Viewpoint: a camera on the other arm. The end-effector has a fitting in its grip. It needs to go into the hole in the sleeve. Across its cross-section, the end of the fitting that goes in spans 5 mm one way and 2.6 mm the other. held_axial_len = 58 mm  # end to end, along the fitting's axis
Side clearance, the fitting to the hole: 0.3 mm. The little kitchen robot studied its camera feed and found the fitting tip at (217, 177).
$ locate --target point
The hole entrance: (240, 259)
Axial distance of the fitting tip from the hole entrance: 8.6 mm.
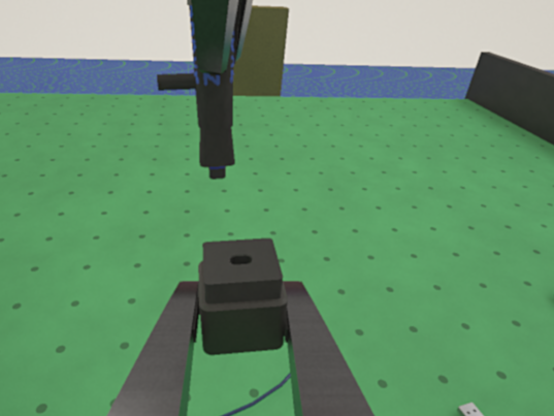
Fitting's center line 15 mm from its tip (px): (215, 128)
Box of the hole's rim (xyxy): [229, 254, 252, 264]
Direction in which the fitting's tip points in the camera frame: [0.00, 0.84, 0.54]
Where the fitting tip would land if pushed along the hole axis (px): (218, 202)
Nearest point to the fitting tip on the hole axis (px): (240, 230)

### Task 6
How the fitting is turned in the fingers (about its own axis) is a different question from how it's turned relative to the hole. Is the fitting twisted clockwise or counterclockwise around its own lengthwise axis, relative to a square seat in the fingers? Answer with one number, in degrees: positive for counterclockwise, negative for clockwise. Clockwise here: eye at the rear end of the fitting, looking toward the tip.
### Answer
20

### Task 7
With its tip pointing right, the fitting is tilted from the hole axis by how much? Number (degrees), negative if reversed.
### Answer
0

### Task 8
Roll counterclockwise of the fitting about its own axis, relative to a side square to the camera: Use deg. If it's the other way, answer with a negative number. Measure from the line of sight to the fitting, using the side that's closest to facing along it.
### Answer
4

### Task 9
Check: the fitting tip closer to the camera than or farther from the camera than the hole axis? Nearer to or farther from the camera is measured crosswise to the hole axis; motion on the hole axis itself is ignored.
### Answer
Farther

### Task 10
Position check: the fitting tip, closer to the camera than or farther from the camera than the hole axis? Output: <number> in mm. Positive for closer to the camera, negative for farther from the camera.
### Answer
-27.2
